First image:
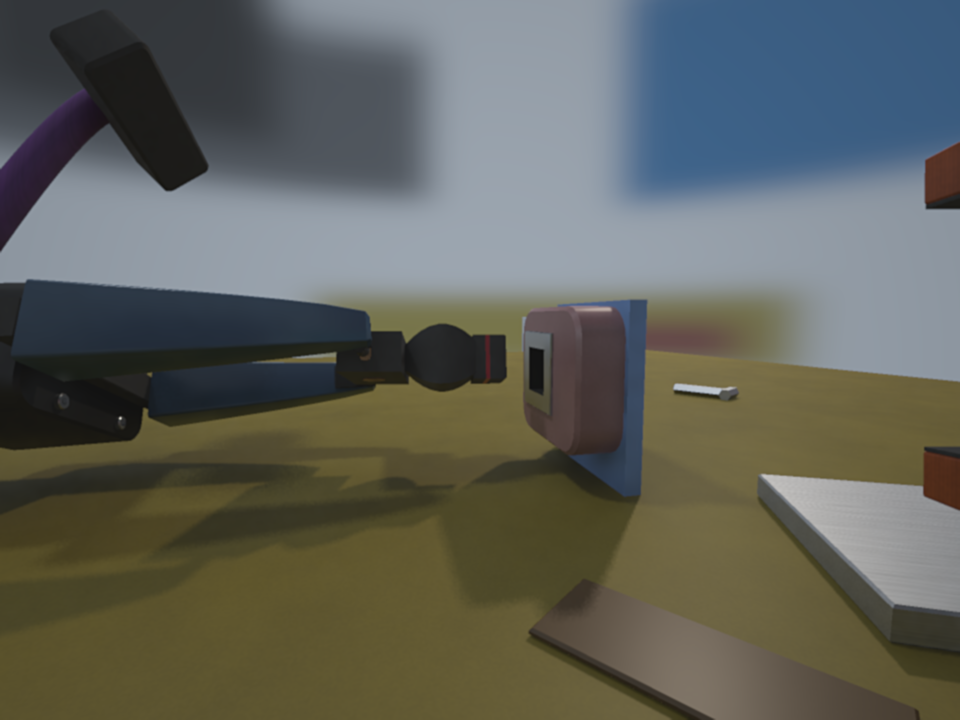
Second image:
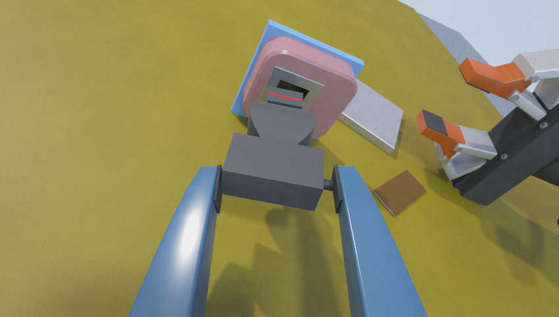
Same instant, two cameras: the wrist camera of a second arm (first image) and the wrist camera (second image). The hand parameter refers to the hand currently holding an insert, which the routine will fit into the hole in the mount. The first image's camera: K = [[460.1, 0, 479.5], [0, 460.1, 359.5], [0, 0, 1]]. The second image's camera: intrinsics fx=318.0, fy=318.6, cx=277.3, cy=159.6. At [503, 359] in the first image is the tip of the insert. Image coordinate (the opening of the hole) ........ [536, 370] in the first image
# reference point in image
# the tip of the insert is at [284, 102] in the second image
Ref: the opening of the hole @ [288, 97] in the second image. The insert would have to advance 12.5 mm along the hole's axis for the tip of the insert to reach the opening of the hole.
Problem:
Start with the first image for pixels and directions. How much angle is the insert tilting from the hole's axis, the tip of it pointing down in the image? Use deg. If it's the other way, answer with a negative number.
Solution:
1
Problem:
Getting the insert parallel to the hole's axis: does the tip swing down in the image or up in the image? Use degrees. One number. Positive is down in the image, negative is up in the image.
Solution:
-1
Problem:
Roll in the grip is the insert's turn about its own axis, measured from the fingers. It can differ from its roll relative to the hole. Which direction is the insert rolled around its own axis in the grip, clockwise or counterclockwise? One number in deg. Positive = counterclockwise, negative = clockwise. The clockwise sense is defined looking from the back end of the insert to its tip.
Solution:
-9
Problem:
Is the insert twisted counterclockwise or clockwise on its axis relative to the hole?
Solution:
Counterclockwise
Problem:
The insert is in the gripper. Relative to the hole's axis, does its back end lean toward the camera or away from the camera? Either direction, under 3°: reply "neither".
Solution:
Away
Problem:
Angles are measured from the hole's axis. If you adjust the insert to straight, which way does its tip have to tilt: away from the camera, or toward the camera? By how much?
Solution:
Away from the camera, 7 degrees
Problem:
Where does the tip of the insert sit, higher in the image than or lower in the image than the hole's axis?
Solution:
Higher
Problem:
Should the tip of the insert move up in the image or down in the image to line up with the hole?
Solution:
Down
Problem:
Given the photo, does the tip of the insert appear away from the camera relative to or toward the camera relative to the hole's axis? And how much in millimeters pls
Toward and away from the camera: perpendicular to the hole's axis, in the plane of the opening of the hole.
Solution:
Away, 5 mm
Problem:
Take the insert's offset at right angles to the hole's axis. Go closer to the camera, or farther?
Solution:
Closer.
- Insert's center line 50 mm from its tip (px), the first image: [381, 360]
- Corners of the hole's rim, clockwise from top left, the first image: [529, 346], [544, 349], [543, 396], [528, 389]
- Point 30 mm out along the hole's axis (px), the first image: [464, 372]
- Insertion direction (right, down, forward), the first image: [0.98, -0.02, 0.21]
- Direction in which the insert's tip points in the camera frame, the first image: [1.00, 0.00, 0.09]
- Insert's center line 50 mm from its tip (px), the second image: [274, 167]
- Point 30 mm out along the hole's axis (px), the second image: [290, 132]
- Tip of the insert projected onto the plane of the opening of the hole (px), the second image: [283, 89]
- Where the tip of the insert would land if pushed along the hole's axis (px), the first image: [532, 359]
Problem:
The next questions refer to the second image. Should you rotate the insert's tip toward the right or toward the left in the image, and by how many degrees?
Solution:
Toward the left, 6°
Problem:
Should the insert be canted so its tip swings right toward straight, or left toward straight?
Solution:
Left
